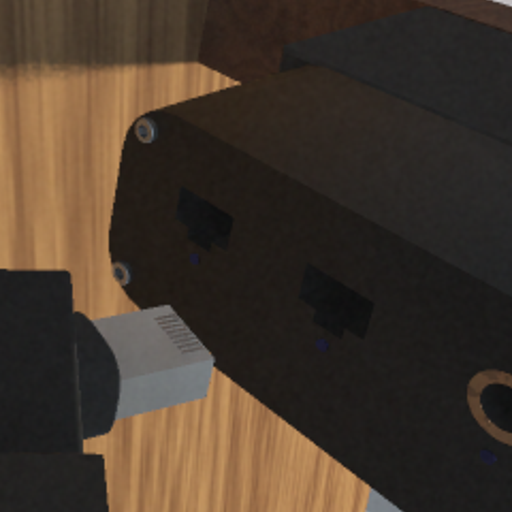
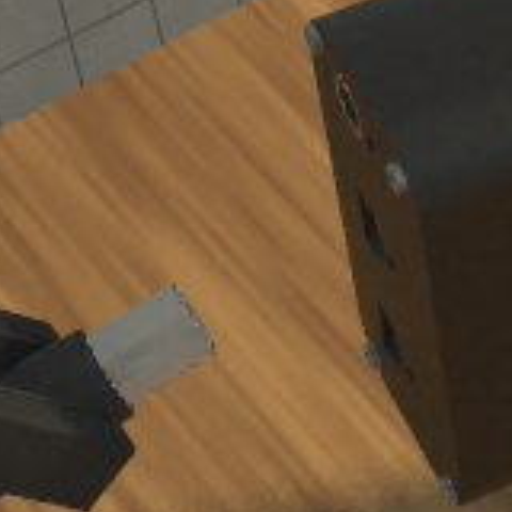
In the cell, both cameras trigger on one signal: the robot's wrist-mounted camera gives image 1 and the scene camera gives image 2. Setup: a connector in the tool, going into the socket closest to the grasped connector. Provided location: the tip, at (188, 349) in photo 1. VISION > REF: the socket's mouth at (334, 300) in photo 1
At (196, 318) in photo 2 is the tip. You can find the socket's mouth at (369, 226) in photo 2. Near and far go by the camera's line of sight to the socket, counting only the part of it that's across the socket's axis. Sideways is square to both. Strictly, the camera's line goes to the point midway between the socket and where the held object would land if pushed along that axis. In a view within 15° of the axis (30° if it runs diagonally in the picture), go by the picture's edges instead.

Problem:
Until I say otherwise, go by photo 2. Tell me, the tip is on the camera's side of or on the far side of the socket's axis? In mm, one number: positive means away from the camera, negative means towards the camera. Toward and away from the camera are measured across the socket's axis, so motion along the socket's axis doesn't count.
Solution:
3.7
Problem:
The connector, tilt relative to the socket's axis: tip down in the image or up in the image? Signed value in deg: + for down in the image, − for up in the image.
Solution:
-10
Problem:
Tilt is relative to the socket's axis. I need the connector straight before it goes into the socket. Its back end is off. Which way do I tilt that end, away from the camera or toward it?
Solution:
Toward the camera.
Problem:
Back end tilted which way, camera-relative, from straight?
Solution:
Away from the camera.
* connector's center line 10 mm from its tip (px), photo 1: (126, 363)
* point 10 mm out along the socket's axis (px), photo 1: (296, 322)
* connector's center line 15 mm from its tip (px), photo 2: (108, 371)
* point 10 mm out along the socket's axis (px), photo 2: (307, 250)
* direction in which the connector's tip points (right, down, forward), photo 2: [0.84, -0.52, 0.13]
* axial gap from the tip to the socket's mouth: 28.6 mm
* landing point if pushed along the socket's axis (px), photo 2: (373, 248)
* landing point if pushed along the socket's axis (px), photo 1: (307, 284)
